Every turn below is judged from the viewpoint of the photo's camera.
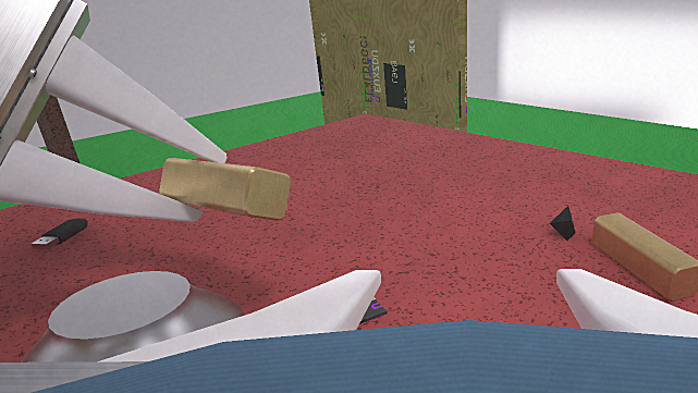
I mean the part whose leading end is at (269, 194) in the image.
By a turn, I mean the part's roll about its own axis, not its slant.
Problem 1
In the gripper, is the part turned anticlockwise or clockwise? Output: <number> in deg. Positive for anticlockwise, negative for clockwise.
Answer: 14
